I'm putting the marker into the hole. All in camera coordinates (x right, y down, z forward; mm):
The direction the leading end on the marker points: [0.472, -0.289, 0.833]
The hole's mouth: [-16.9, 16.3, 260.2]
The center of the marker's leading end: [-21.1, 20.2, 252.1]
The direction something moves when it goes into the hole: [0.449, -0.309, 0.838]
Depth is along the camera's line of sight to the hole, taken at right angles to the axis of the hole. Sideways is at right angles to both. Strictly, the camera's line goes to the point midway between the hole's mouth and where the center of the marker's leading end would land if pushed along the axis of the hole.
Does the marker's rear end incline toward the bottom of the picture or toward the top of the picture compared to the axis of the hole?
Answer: Up
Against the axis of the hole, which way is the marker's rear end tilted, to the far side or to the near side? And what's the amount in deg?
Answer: 0 deg
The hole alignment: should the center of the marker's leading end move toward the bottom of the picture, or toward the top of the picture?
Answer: Up
